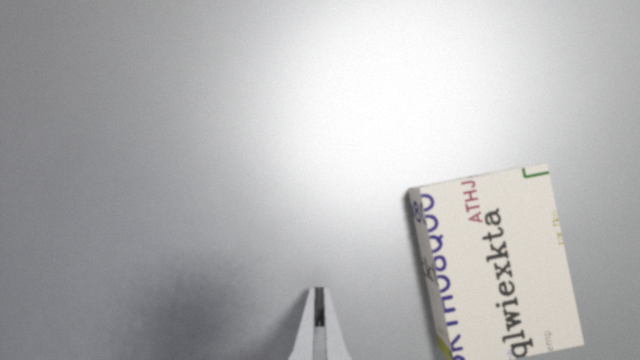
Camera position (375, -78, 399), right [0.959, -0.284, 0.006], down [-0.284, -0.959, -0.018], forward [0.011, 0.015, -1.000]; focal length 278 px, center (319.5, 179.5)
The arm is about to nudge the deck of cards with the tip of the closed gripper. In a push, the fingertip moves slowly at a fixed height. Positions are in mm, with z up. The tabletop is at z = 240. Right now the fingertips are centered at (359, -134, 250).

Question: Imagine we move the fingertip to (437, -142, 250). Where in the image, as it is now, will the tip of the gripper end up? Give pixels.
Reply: (463, 267)

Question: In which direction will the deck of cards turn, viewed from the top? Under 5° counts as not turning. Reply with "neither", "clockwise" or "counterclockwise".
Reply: neither

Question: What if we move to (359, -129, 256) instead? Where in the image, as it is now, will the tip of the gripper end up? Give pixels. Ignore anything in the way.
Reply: (316, 291)
